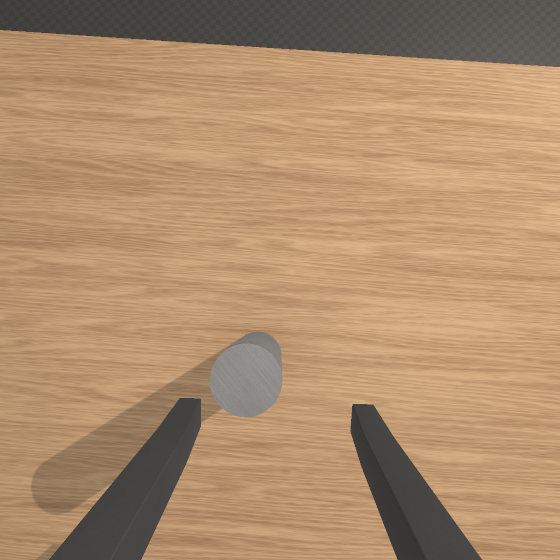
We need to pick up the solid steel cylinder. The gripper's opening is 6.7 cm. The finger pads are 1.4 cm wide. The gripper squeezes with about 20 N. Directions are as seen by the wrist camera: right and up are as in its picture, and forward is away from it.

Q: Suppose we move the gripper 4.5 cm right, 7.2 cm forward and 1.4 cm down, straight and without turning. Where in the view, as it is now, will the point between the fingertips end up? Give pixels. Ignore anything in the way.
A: [347, 395]

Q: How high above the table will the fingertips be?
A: 5.6 cm

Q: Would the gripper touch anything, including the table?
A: Yes.

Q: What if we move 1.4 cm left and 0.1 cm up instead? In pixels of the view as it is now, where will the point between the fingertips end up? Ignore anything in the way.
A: [244, 413]

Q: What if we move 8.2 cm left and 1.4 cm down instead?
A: [90, 445]

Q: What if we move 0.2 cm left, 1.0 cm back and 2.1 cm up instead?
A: [271, 374]

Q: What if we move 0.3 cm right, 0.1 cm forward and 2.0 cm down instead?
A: [282, 459]

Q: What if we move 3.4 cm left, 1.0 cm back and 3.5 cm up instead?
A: [193, 341]

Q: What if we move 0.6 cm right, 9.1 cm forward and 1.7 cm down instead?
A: [285, 390]

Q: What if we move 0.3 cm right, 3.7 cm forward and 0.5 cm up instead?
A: [282, 381]
